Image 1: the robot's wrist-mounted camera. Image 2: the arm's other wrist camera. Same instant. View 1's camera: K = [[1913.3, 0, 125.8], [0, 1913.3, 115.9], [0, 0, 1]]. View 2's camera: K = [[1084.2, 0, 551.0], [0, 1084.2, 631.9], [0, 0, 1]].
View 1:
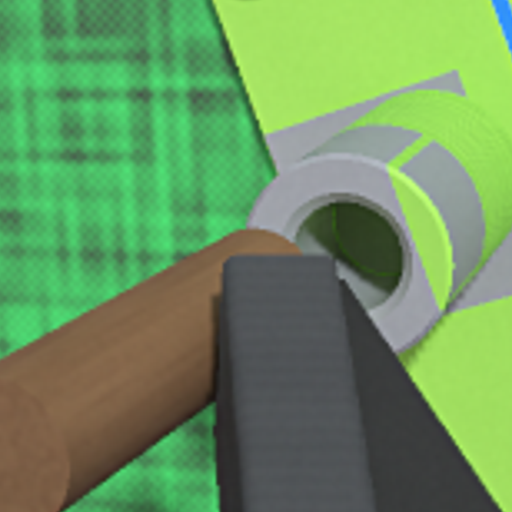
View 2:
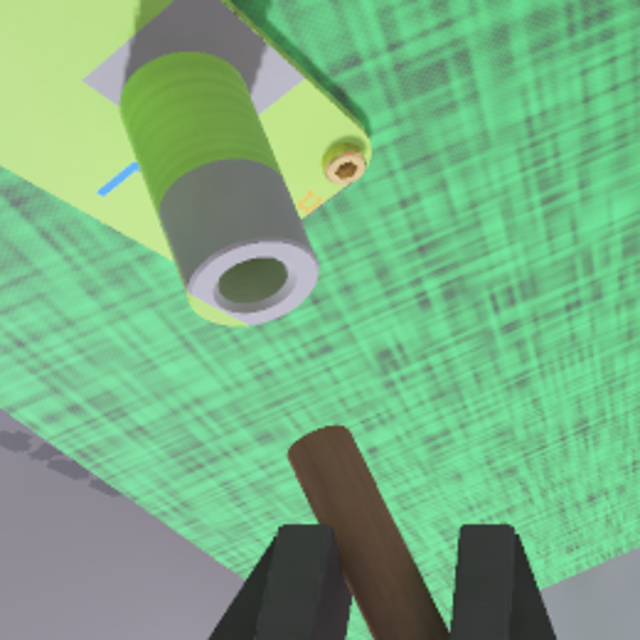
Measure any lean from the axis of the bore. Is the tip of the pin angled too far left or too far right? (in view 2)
Too far left
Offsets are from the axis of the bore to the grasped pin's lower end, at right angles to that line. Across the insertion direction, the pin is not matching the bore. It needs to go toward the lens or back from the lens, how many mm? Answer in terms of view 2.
Toward the lens, 3.5 mm.
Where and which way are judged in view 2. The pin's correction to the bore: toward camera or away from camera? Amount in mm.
Toward camera, 3.5 mm.
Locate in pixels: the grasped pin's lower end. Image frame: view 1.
(258, 290)
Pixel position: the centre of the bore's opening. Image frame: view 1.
(344, 260)
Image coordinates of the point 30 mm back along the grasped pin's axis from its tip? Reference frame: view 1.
(36, 431)
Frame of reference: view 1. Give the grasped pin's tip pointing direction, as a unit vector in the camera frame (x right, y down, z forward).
[0.44, -0.16, 0.88]
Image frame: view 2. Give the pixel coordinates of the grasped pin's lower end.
(319, 445)
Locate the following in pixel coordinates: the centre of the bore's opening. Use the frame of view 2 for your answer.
(255, 286)
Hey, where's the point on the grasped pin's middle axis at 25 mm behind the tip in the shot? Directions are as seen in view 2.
(405, 623)
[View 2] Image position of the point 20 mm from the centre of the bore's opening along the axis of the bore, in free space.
(309, 423)
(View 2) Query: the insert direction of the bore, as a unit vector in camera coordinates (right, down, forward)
[-0.38, -0.89, 0.24]
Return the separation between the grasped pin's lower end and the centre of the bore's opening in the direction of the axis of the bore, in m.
0.0213 m
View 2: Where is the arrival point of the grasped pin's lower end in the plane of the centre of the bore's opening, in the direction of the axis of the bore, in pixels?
(263, 301)
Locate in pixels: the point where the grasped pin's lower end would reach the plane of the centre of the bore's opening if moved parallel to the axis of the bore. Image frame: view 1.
(346, 215)
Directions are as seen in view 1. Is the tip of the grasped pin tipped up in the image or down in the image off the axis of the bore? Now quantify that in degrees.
down, 1 deg
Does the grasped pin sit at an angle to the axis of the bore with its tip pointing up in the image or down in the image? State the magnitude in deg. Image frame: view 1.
down, 1 deg
